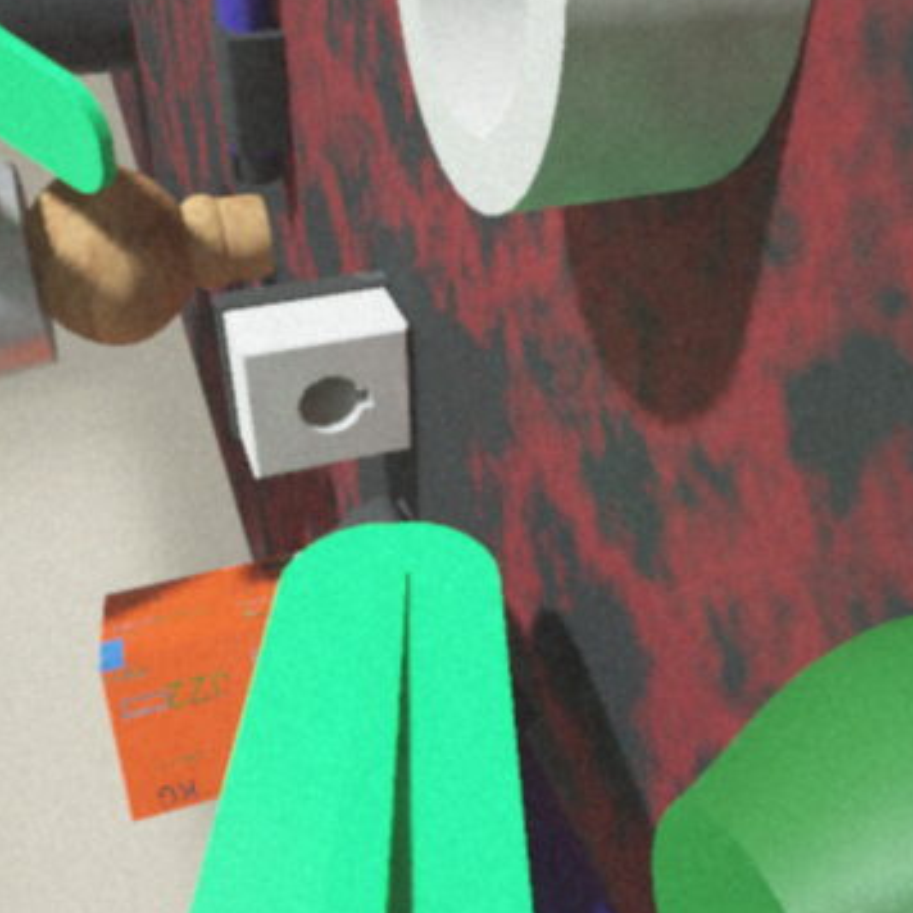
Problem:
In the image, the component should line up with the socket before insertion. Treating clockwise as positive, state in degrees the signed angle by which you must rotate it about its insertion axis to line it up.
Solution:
+29.5°

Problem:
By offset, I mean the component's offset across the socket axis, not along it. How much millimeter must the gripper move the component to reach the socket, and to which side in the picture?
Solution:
1.9 mm to the right

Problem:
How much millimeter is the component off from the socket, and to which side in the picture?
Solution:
1.9 mm to the left

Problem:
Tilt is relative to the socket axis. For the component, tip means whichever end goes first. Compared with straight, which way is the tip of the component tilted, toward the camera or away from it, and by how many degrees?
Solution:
Away from the camera, 5.2°
